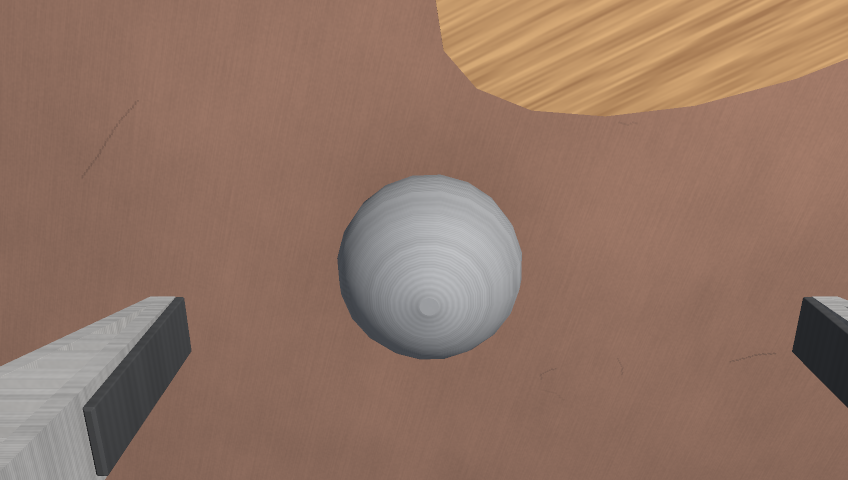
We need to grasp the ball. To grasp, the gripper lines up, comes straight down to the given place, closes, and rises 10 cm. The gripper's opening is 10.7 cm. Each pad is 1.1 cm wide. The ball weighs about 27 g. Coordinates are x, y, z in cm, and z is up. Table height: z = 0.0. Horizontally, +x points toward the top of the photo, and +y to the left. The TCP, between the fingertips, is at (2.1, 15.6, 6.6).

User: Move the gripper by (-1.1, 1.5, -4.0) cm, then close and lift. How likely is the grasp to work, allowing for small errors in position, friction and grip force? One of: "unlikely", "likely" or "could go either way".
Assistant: likely

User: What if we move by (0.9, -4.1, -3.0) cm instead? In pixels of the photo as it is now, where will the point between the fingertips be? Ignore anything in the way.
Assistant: (672, 223)

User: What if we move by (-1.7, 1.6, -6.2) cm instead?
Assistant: (410, 273)

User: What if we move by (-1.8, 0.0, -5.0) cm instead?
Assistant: (472, 296)

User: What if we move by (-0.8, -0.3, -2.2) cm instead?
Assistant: (497, 312)

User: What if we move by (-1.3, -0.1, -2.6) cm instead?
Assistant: (483, 325)

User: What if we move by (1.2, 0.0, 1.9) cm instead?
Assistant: (503, 306)

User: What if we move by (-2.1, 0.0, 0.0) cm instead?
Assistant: (486, 423)
